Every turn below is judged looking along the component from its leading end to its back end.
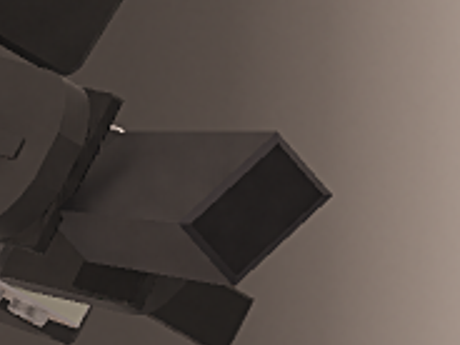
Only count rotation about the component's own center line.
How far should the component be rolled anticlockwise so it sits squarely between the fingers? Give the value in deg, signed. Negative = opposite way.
19.4

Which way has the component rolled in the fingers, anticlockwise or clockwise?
clockwise
